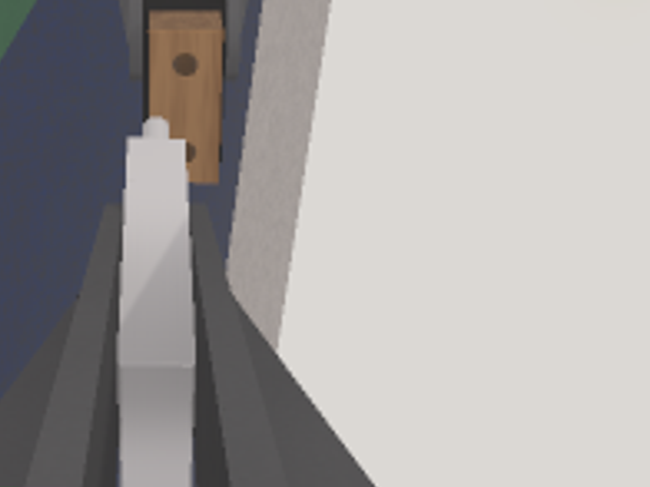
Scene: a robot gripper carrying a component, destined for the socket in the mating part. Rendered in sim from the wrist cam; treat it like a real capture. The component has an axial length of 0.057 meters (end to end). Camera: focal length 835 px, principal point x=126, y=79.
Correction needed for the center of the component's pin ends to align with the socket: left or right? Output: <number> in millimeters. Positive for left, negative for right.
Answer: -6.0
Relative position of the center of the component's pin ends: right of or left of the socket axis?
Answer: Left
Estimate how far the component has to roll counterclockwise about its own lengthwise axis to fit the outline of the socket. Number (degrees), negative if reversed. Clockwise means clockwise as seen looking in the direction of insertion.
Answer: 0
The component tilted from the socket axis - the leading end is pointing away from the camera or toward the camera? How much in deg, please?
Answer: 10° toward
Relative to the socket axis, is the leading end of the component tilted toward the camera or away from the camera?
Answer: Toward
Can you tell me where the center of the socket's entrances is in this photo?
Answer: x=184, y=110
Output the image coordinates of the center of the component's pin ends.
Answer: x=155, y=169
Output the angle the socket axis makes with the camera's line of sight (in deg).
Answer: 25
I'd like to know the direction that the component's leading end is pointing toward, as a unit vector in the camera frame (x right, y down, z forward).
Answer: [0.03, -0.54, 0.84]
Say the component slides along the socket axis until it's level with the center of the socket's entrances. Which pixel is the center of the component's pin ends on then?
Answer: x=156, y=120
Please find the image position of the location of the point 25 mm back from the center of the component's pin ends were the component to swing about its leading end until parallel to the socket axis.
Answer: x=154, y=245
